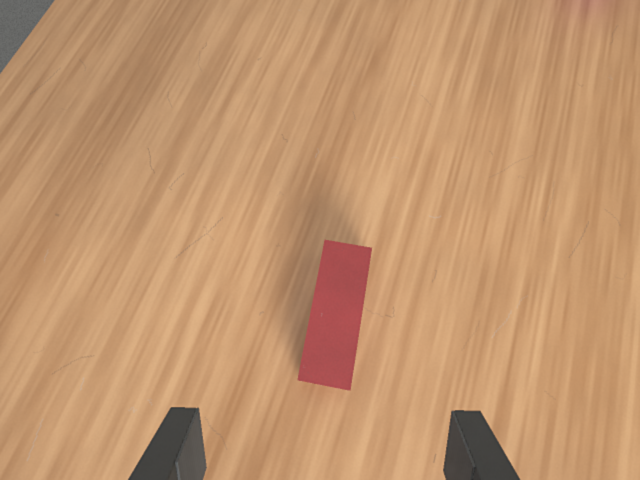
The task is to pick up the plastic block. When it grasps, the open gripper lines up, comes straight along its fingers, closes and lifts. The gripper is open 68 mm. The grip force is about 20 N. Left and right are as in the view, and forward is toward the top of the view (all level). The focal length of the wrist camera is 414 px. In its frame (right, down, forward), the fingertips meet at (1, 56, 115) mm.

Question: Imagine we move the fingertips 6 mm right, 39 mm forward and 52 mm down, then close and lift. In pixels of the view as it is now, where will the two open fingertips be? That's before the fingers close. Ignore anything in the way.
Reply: (260, 323) and (418, 324)

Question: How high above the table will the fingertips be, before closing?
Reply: 22 mm

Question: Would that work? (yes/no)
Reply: yes

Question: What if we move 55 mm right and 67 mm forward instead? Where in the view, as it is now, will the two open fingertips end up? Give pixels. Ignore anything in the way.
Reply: (386, 215) and (592, 216)
